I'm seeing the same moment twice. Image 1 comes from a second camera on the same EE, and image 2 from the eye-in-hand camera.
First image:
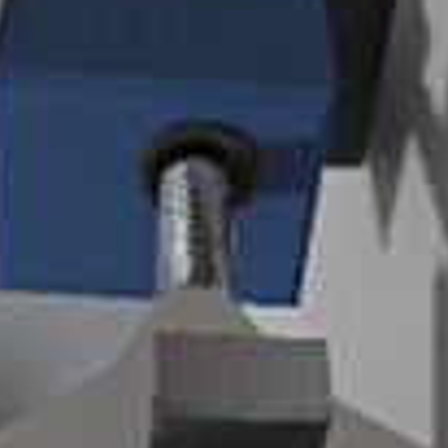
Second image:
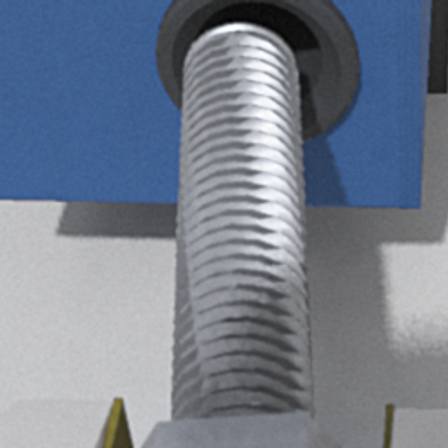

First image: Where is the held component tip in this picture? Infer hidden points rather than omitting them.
[195, 186]
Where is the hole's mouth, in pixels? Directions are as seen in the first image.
[198, 177]
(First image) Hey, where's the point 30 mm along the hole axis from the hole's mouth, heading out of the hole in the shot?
[197, 331]
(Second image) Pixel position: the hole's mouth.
[256, 69]
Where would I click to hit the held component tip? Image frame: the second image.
[241, 70]
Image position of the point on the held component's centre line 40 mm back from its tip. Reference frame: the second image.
[242, 414]
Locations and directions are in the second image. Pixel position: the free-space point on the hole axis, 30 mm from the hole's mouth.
[212, 310]
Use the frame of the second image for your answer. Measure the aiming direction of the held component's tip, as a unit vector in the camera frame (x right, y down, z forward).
[-0.08, -0.75, 0.66]
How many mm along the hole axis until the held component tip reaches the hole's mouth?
1 mm
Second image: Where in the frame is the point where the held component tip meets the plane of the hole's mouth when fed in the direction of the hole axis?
[242, 65]
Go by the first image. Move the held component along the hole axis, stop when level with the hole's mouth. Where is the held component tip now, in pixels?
[195, 183]
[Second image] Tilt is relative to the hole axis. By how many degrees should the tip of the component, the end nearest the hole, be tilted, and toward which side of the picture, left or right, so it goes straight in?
7° to the right
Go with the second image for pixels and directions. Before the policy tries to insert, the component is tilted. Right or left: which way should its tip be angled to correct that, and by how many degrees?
Right, 7 degrees
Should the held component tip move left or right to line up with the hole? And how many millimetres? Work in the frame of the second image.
Right, 1 mm
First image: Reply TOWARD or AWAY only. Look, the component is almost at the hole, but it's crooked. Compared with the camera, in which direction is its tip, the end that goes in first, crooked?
AWAY
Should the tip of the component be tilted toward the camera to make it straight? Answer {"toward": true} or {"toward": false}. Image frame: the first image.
{"toward": true}
